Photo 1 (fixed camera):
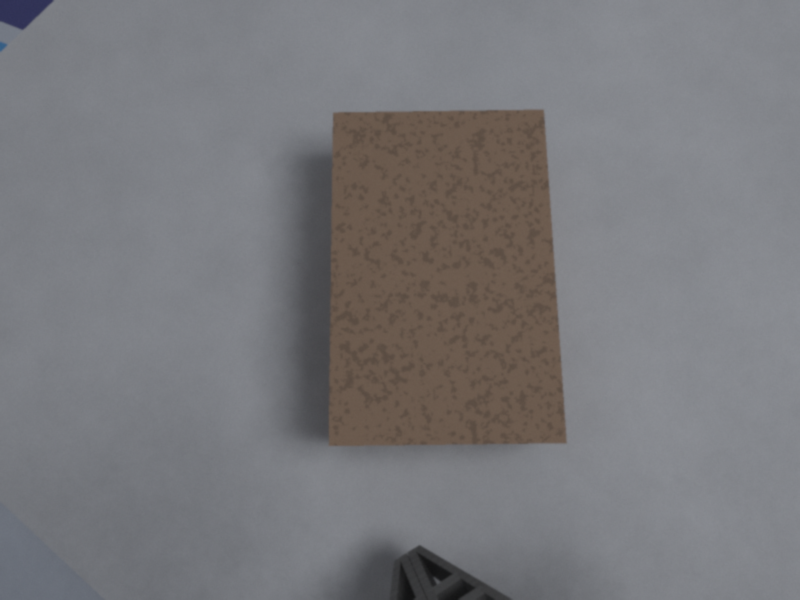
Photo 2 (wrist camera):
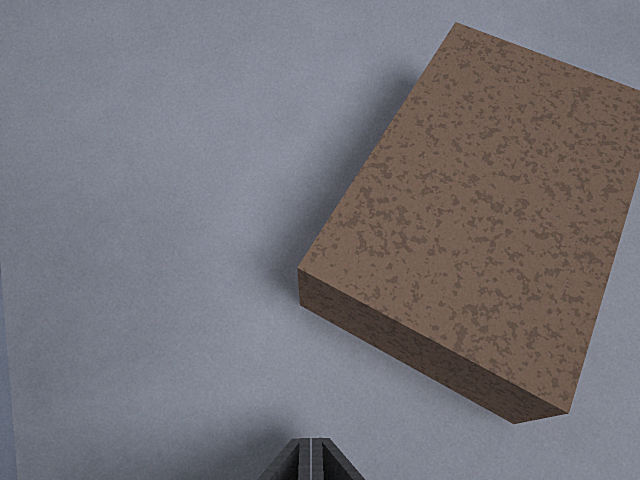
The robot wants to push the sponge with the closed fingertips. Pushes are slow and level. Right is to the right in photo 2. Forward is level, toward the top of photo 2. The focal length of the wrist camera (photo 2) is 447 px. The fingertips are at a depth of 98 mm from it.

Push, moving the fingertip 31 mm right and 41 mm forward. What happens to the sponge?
It slides along with almost no turn.

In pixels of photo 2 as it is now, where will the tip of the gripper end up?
(429, 286)

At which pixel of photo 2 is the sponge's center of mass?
(481, 201)

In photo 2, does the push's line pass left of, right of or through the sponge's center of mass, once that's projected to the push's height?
Through it
